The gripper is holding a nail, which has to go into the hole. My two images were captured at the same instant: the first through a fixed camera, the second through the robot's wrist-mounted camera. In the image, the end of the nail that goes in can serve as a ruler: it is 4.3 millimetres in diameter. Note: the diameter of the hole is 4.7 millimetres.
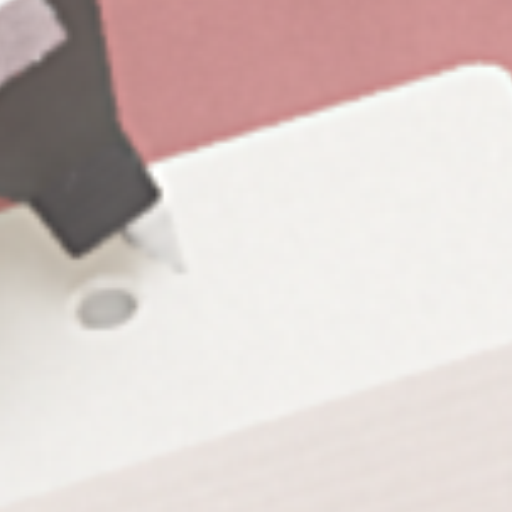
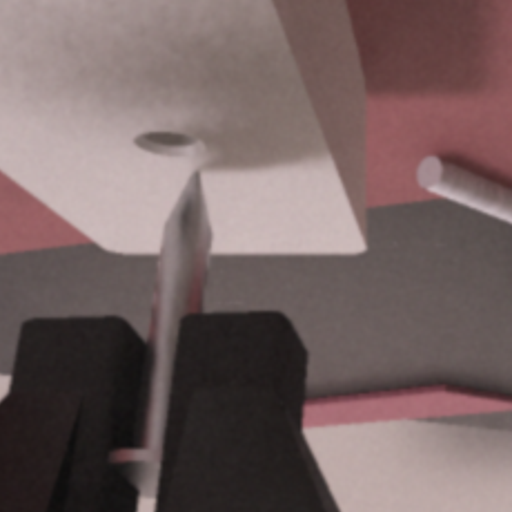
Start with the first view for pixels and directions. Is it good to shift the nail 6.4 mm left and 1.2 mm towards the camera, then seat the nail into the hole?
No. Tilt the nail's back end 17° right and 3° away from the camera, pivoting on its tip. Then make that move, and guide it straight in.
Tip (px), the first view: x=182, y=270
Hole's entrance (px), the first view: x=105, y=302
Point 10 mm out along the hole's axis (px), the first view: x=81, y=209
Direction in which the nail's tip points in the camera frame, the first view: [0.39, 0.56, 0.73]
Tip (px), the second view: x=196, y=172
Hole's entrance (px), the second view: x=170, y=144
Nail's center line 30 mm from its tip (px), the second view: x=155, y=472
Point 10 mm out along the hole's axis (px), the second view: x=169, y=257
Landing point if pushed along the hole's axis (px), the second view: x=196, y=170
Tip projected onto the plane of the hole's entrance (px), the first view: x=183, y=273
